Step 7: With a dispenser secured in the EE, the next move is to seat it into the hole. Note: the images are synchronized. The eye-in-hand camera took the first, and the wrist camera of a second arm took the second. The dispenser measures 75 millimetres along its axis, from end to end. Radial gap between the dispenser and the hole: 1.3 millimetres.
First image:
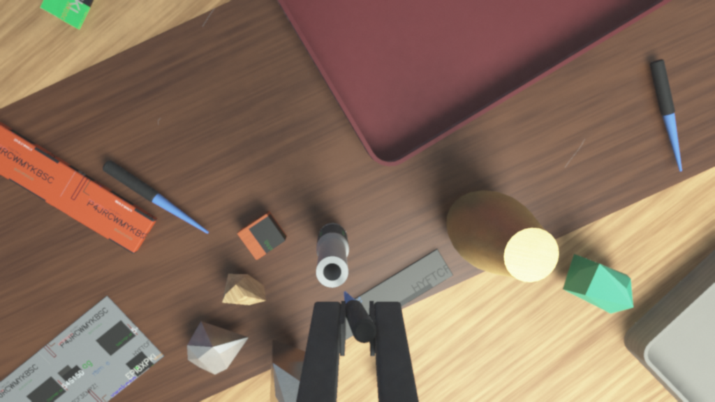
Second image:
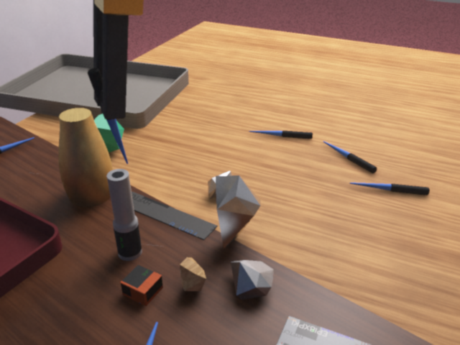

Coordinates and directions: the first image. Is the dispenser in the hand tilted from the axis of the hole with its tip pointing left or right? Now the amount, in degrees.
Left, 3.9°
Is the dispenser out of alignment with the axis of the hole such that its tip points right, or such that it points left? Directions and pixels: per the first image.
Left
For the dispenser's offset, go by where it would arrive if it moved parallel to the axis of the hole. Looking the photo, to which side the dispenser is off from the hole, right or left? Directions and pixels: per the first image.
Right
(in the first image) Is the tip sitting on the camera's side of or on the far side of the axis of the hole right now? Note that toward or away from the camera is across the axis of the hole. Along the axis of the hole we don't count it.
Far side
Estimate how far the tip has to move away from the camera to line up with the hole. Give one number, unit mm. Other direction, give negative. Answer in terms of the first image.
-9.7
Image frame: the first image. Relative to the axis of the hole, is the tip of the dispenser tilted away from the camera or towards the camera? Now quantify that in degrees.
Away, 9.9°
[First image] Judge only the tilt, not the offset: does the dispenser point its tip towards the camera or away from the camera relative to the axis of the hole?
Away
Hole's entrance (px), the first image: (332, 272)
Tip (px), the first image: (345, 292)
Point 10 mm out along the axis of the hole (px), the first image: (332, 278)
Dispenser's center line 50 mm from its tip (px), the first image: (356, 314)
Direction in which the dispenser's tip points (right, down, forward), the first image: [-0.11, 0.03, 0.99]
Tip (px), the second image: (127, 163)
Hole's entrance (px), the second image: (117, 174)
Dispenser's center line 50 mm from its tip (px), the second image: (105, 104)
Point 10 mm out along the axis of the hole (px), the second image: (116, 163)
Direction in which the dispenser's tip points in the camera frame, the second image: [0.18, 0.81, 0.56]
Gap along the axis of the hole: 3.3 mm
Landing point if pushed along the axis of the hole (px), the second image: (128, 167)
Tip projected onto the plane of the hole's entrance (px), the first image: (344, 290)
